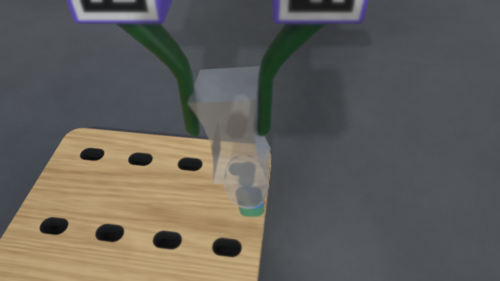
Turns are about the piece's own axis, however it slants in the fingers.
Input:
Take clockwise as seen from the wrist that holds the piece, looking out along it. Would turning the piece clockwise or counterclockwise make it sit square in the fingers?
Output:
Counterclockwise
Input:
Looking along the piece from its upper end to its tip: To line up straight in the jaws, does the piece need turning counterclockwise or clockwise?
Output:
Counterclockwise
